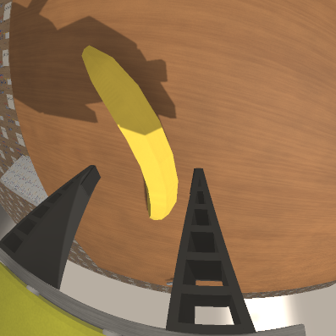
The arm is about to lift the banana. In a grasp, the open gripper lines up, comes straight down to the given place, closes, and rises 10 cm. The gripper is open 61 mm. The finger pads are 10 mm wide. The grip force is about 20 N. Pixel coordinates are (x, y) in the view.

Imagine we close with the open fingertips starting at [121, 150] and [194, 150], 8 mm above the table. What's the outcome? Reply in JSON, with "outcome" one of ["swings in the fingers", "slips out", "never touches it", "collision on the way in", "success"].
{"outcome": "success"}
